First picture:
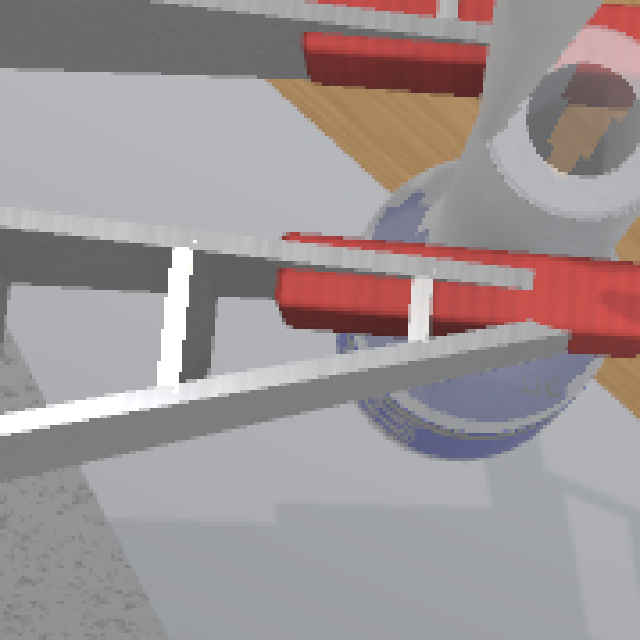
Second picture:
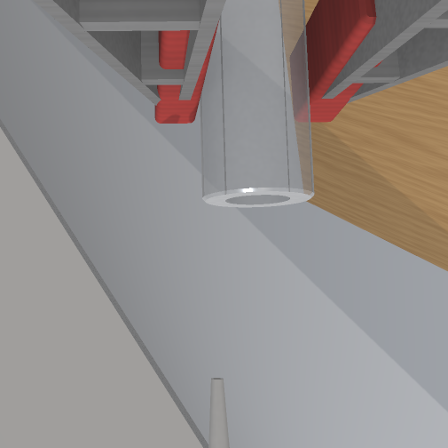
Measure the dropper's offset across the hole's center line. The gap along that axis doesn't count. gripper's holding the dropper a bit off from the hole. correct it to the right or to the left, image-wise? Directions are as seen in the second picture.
to the right
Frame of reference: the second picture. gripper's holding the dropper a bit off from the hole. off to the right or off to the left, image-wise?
to the left
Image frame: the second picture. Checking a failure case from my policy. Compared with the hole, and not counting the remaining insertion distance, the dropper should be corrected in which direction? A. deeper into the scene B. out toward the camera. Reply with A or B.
A
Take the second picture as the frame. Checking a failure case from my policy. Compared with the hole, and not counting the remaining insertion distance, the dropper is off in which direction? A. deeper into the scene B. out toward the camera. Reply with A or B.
B
